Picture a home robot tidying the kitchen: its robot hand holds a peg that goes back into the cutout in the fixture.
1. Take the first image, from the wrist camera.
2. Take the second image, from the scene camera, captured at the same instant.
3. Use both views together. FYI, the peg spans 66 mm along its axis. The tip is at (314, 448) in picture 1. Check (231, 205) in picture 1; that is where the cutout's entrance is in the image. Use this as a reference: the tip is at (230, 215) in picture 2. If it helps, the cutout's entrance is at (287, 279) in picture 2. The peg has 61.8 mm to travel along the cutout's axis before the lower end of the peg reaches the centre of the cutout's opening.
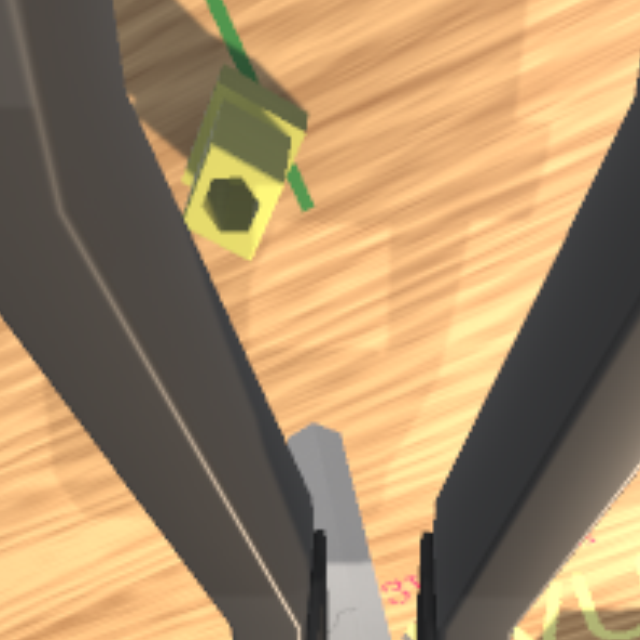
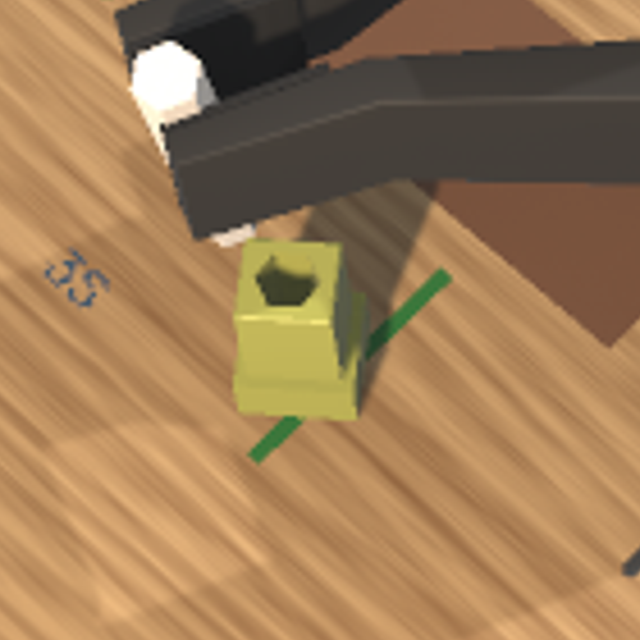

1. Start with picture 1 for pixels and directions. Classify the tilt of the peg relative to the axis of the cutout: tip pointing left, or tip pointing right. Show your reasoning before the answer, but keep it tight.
Tip at (314, 448)
30 mm back along its center line: (346, 594)
If it were straight, that would be at (303, 581)
The difference has a component of 45.4 px right
At about 7.65 px/mm, that's 45.4 / 7.65 = 5.9 mm
Its back end leans asin(5.9 / 30) = 11° that way, so its tip points left
Answer: left
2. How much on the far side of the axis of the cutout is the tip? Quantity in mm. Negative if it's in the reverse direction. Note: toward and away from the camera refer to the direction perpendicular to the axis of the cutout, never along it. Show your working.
Picture 1: tip at (314, 448), cutout at (231, 205)
Picture 2: tip at (230, 215), cutout at (287, 279)
Let g be the gap along the axis, d the offset away from picture 1's camera, and s the offset to the right in picture 1
s ≈ 19.2 mm
In picture 1 it looks 26.8 mm out along the axis: 0.39 g + 0.92 d - 0.11 s = 26.8
In picture 2 it looks 10.3 mm out along the axis: 0.44 g + 0.03 d - 0.9 s = 10.3
Solving: g = 62.3 mm, d = 5.0 mm
Answer: 5.0
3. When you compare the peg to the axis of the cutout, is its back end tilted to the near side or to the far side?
far side
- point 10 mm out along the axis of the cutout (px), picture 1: (225, 229)
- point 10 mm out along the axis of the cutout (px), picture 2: (282, 251)
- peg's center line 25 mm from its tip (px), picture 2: (207, 167)
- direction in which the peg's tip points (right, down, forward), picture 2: [0.04, 0.35, 0.94]
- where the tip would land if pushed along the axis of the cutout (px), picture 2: (270, 397)
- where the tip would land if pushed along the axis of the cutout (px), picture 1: (329, 259)
